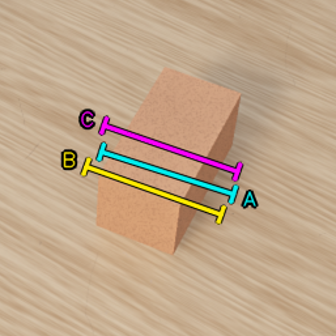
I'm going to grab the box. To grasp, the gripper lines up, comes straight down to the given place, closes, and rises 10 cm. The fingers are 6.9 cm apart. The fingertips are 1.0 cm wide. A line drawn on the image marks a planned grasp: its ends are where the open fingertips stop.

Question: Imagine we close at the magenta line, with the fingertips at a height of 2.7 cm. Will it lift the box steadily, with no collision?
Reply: Yes
